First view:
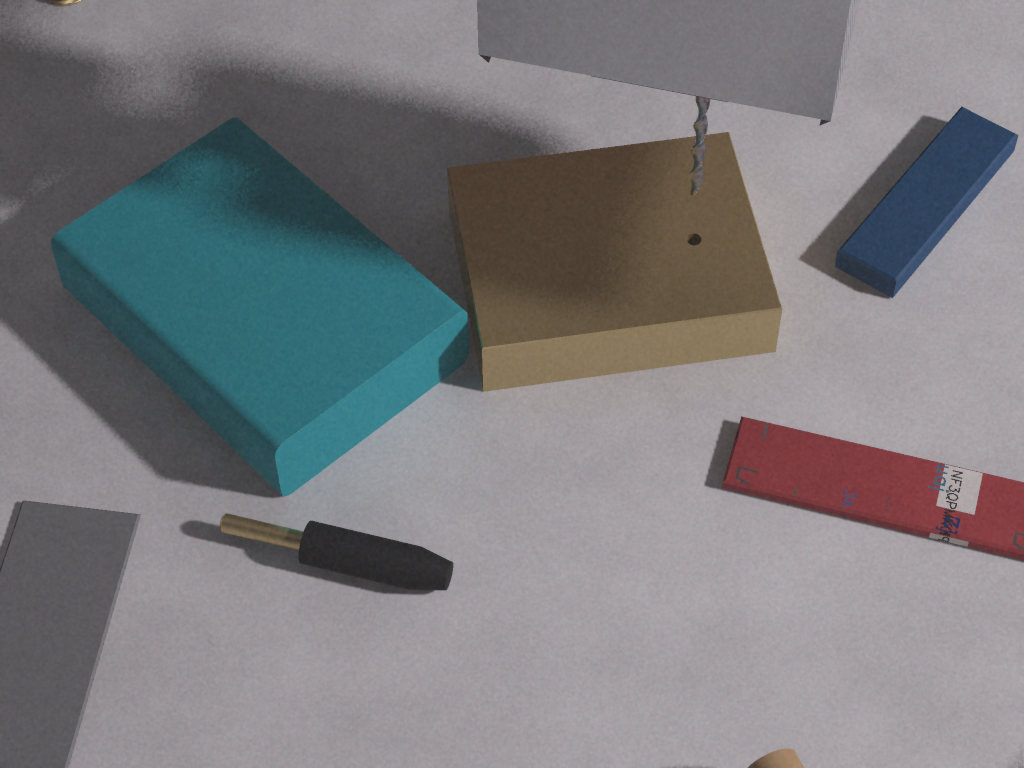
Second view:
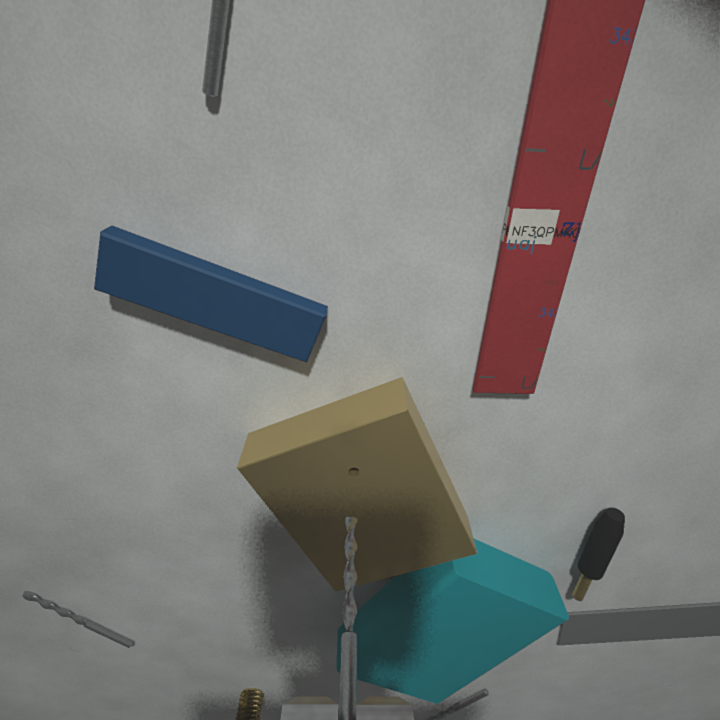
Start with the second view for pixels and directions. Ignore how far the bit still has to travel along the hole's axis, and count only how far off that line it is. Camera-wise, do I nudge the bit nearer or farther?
nearer
